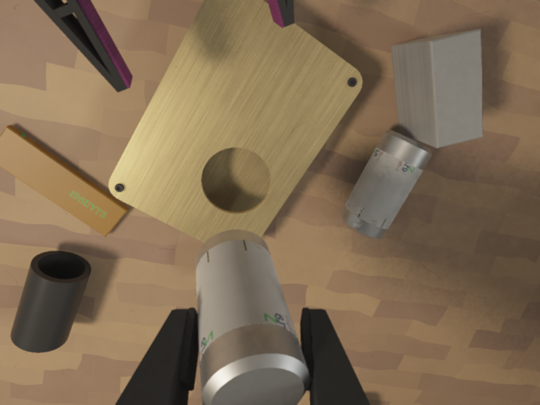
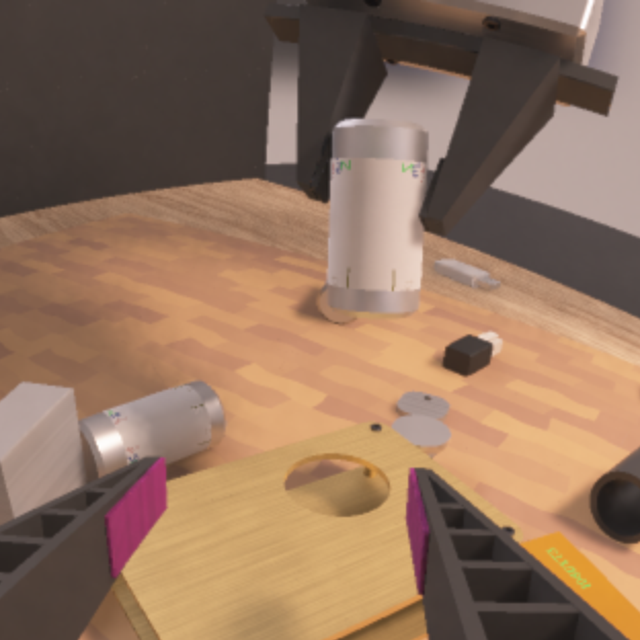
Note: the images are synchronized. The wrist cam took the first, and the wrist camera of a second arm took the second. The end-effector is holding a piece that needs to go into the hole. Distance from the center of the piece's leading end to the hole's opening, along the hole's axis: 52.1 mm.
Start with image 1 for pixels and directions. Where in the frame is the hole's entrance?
(236,181)
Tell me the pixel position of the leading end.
(232,256)
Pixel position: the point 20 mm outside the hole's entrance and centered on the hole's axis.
(236,195)
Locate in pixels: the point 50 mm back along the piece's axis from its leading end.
(256,388)
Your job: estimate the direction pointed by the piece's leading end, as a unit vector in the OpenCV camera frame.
[-0.21, -0.49, 0.85]
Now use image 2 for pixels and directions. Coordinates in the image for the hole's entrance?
(337,483)
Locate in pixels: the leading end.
(372,312)
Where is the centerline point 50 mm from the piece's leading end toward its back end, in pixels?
(380,133)
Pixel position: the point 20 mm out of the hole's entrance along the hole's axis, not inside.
(342,427)
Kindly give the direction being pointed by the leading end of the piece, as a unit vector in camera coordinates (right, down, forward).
[-0.04, 0.91, 0.42]
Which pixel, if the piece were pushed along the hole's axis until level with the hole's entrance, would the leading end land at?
(355,465)
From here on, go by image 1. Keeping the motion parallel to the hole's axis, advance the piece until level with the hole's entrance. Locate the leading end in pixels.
(234,204)
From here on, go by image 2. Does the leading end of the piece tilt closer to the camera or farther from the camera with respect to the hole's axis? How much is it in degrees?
Closer, 11°
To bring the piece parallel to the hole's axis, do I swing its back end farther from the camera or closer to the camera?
Closer
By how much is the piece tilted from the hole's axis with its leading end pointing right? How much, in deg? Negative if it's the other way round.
3
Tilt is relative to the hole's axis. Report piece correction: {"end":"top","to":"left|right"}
{"end":"top","to":"right"}
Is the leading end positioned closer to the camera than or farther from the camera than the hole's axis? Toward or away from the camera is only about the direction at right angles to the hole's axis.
Farther
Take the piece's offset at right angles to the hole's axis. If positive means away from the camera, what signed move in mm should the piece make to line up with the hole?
-10.5 mm
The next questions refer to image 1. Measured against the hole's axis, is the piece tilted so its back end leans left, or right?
Right
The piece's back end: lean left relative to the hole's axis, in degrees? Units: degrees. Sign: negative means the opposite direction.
-7
